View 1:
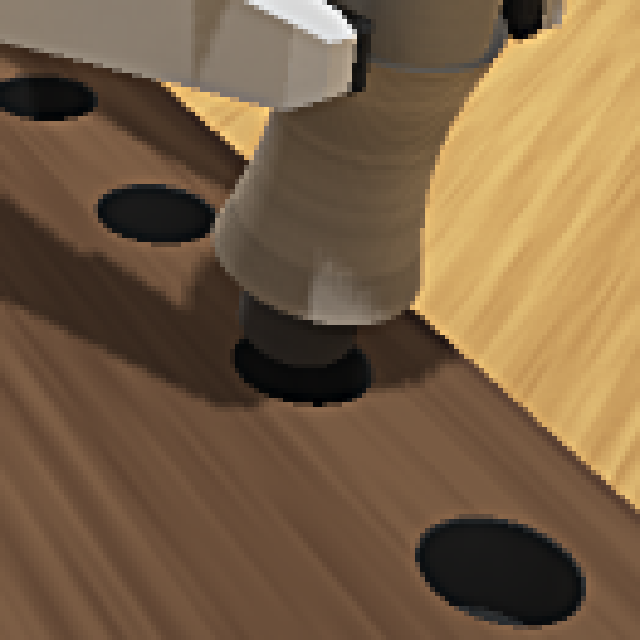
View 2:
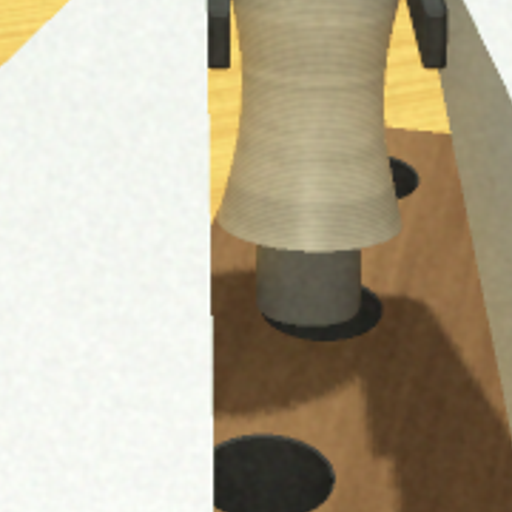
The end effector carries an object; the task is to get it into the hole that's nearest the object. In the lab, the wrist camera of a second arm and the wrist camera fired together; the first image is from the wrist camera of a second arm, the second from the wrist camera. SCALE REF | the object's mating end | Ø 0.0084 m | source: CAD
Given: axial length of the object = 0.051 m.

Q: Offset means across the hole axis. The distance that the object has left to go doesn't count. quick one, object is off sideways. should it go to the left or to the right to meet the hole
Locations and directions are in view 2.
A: to the right

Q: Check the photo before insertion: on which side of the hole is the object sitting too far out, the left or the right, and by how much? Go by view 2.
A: The left, 1.1 mm

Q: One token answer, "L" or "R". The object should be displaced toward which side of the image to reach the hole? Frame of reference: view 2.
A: R

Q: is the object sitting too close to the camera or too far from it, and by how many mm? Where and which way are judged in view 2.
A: too close to the camera, 2.4 mm

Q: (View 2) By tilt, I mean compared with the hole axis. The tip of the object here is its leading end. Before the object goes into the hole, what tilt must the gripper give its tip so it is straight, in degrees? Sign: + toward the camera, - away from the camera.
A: -11°

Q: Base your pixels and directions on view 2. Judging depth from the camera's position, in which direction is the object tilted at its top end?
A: Away from the camera's position
